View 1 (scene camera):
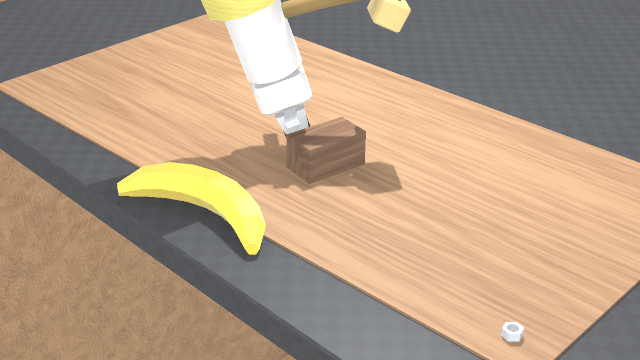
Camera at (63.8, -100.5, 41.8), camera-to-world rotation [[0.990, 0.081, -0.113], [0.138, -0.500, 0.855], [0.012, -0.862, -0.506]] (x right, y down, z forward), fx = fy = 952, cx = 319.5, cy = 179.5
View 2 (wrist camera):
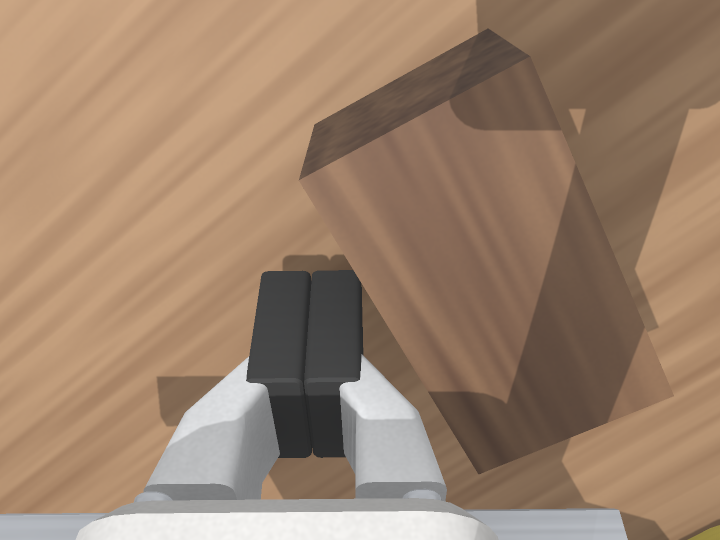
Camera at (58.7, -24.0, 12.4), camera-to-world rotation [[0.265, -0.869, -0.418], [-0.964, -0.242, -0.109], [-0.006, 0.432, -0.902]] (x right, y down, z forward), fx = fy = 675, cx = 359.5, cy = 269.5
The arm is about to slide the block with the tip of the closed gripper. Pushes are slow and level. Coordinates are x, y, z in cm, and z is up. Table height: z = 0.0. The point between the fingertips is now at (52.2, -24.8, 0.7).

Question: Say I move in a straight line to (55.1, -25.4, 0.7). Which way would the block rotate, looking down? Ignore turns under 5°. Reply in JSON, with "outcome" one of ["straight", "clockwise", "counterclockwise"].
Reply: {"outcome": "clockwise"}

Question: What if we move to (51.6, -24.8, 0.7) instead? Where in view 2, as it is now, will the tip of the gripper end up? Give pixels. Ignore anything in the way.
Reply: (307, 338)

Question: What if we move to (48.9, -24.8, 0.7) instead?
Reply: (278, 440)
